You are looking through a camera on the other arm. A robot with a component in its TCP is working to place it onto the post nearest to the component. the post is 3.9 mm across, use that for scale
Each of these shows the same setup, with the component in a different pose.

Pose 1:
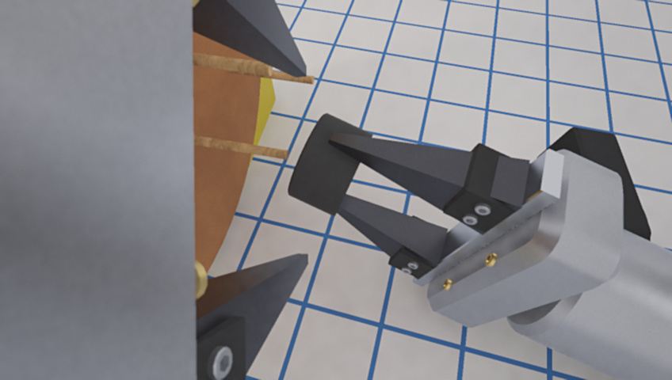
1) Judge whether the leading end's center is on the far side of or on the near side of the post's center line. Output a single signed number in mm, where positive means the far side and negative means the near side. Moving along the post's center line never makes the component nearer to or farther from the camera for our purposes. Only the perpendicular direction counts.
2
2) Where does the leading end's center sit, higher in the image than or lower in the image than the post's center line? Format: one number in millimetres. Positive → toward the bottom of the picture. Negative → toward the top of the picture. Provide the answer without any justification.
-2
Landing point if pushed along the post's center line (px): (289, 151)

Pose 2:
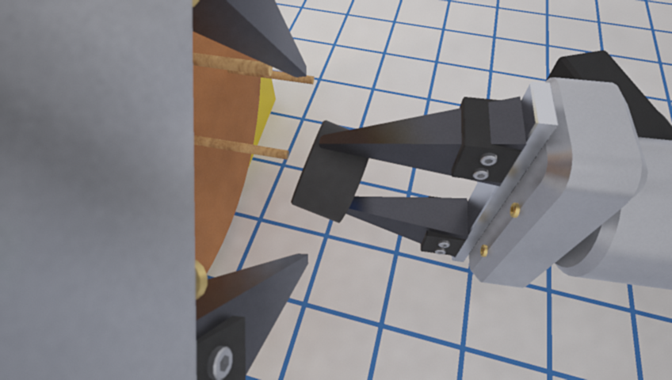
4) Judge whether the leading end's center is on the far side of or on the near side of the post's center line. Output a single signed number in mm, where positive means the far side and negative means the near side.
1
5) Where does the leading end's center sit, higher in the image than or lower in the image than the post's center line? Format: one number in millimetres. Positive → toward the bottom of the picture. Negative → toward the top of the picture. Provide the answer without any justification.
1
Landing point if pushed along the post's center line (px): (287, 158)

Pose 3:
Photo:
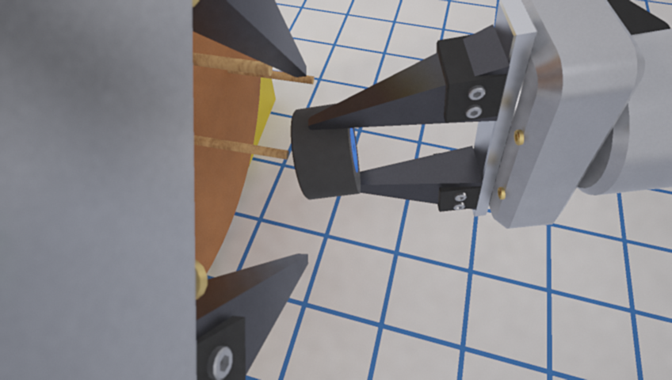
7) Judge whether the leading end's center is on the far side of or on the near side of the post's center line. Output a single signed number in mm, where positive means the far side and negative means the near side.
1
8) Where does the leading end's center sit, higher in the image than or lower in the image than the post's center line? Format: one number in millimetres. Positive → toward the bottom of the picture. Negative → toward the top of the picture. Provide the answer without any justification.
-1
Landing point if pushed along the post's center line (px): (288, 152)

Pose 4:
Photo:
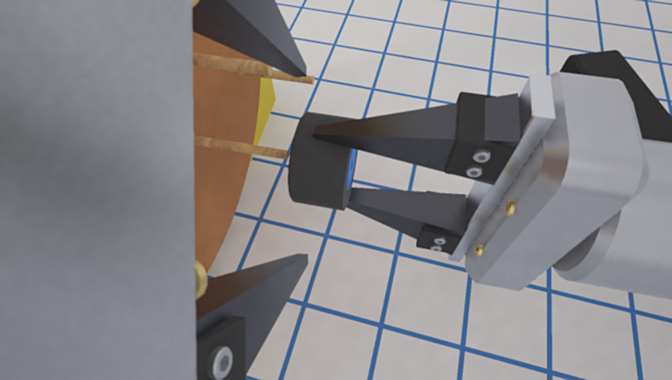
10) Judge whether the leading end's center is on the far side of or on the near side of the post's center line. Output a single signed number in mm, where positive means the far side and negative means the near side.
0
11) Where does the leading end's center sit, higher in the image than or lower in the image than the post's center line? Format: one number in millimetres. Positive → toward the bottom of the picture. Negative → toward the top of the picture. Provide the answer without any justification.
0
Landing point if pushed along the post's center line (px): (287, 155)
